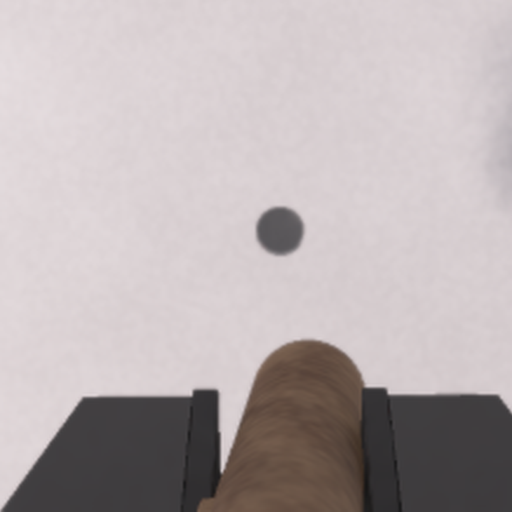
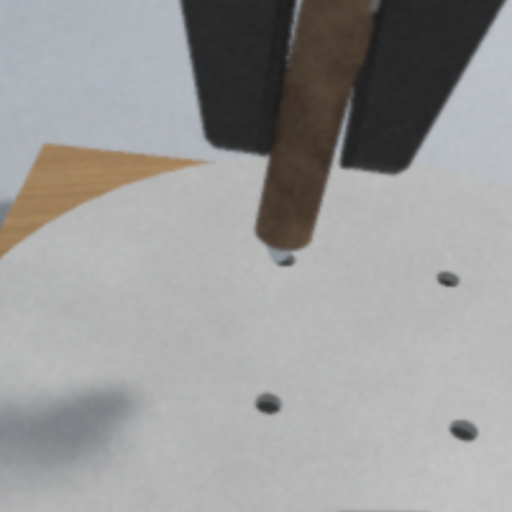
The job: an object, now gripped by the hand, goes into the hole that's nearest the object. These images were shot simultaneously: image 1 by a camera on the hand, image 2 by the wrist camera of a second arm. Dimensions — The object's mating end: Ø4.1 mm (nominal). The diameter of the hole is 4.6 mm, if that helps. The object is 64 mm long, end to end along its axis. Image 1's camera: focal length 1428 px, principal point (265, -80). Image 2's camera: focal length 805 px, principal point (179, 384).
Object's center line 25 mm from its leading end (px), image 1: (291, 492)
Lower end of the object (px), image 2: (277, 258)
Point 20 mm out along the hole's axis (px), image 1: (279, 270)
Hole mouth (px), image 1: (280, 231)
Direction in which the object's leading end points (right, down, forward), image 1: [0.08, 0.05, 1.00]
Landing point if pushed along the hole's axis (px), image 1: (307, 313)
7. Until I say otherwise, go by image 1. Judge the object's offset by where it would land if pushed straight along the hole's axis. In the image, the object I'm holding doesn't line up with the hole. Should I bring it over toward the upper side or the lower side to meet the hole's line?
upper
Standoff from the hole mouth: 24.0 mm
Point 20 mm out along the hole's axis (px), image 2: (283, 314)
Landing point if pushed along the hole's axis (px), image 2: (260, 368)
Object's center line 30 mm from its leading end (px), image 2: (322, 67)
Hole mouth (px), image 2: (268, 403)
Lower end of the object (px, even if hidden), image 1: (312, 380)
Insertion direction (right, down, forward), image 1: [0.01, 0.06, 1.00]
